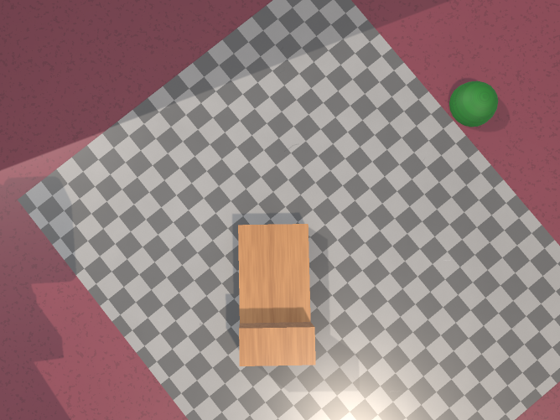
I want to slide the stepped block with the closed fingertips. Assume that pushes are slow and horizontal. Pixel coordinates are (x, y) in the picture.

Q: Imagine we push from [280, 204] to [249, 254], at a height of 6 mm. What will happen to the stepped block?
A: It slides, and turns counterclockwise by about 15° (seen from above).
